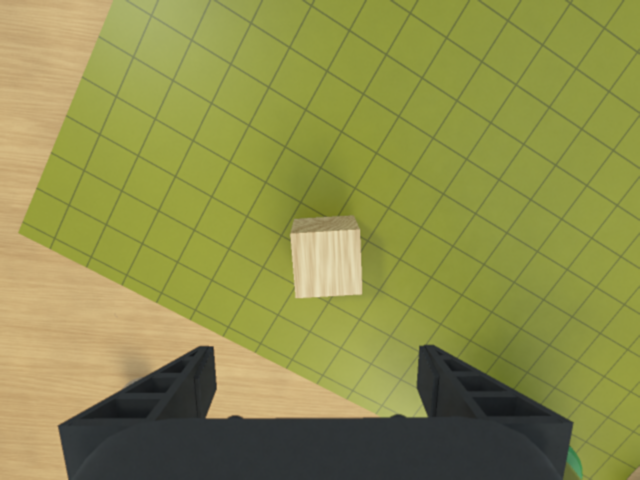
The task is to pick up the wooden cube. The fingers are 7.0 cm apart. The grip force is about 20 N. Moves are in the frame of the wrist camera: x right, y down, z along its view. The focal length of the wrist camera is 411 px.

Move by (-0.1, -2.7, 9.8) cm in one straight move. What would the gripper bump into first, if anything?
Nothing

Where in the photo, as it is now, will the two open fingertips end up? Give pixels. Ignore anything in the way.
(256, 269) and (376, 269)
